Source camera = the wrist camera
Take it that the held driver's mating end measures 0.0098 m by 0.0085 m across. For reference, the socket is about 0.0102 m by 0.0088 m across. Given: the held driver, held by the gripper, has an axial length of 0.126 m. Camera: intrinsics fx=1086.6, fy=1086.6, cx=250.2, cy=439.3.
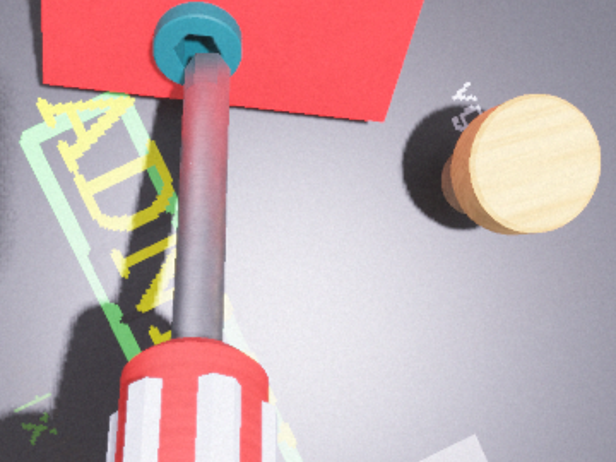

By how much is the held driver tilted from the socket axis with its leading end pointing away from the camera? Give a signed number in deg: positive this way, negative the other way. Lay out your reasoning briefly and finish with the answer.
If it were straight, the held driver would be seen about 40° from end-on
It's seen about 42° from end-on
Its tail end leans 42 - 40 = 2° farther from the camera, so its leading end points closer to the camera
=> -2
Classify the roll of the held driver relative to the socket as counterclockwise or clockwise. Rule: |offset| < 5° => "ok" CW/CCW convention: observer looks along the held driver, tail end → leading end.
Counterclockwise
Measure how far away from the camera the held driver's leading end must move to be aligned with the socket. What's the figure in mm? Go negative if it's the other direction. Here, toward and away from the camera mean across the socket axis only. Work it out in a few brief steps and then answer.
Leading end at [207, 66], socket at [197, 53]
Gap along the axis ≈ 0.3 mm
Pushed straight in, it lands at [207, 65]
Its miss has a component of 11.3 px farther from the camera
Scale that way ≈ 3.79 px/mm
Offset = 11.3 / 3.79 = 3.0 mm
=> -3.0
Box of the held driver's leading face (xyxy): [189, 53, 226, 79]
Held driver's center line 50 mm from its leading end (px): [200, 247]
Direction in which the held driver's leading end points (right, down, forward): [0.01, -0.87, 0.49]
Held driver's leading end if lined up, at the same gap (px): [197, 54]
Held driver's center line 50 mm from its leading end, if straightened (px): [202, 241]
